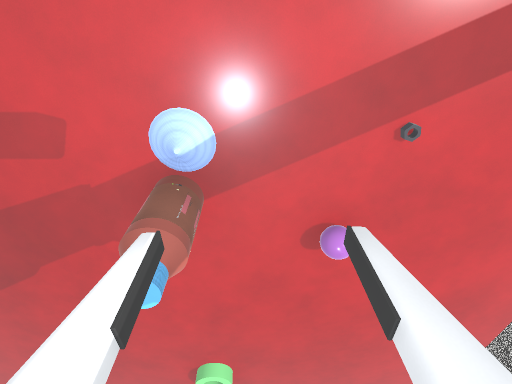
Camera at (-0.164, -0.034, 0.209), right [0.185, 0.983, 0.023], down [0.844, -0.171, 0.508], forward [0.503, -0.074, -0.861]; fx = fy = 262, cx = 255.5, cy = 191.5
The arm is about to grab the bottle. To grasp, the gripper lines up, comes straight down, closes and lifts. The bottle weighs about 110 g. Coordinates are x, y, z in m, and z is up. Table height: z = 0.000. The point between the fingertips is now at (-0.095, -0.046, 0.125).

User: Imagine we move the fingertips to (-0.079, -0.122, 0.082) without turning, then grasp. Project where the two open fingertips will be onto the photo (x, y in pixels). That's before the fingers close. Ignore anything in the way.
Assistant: (71, 230) and (195, 227)

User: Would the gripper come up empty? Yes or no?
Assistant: Yes
